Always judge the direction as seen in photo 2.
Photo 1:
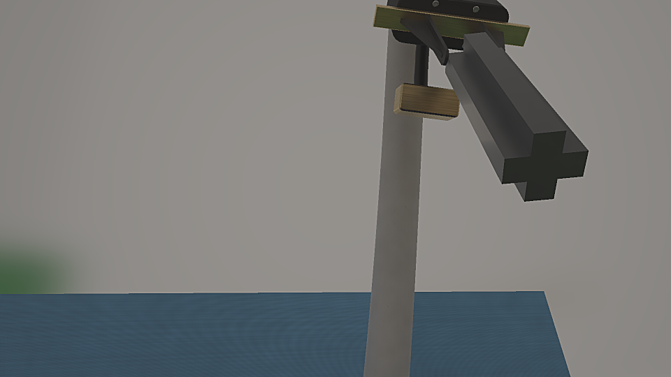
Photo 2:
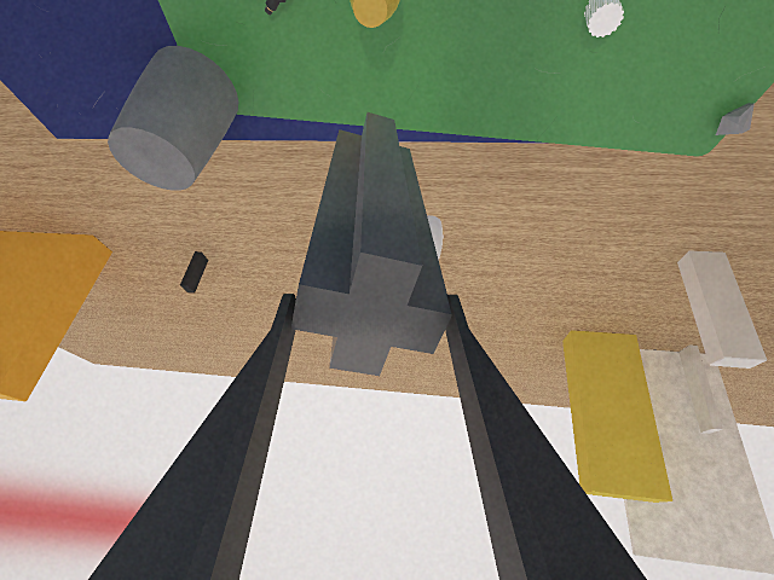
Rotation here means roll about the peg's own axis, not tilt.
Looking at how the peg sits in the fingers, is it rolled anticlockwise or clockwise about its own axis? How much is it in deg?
clockwise, 14°
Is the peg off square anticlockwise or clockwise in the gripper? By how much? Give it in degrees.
clockwise, 14°
